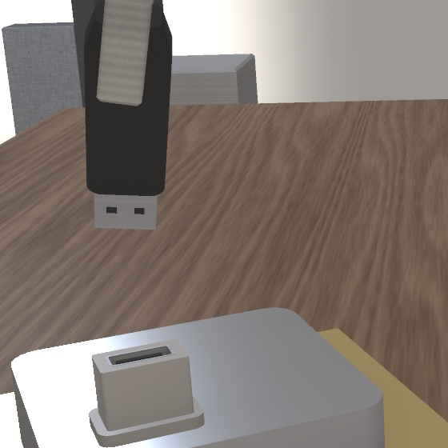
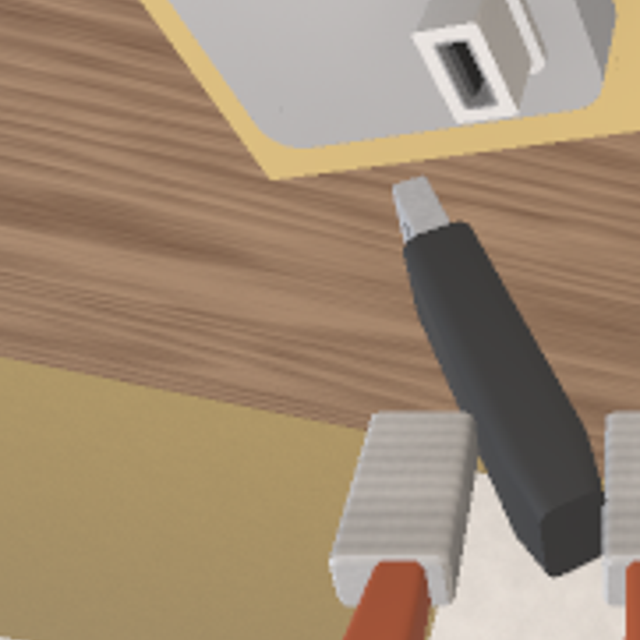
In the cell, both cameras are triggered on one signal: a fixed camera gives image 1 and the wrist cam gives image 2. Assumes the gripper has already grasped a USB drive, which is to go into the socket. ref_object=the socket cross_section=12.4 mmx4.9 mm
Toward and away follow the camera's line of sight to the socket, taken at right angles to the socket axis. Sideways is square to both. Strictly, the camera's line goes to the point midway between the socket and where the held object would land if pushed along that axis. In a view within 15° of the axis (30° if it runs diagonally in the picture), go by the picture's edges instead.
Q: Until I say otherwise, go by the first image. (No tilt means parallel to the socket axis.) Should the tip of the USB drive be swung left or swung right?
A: It should be swung right.
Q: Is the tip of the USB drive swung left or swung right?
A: It's swung left.
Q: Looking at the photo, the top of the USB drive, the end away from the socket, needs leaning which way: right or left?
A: left
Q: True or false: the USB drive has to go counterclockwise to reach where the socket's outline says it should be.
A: True.
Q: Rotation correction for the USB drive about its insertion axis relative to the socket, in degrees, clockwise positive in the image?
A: -15
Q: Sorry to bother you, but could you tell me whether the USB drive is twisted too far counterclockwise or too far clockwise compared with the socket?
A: Clockwise
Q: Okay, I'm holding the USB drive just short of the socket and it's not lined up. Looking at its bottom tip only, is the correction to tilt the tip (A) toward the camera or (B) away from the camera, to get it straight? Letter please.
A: A
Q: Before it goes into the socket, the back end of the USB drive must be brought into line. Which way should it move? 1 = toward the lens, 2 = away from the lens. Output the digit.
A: 2
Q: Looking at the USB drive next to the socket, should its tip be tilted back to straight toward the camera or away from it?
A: Its tip should be tilted back toward the camera.
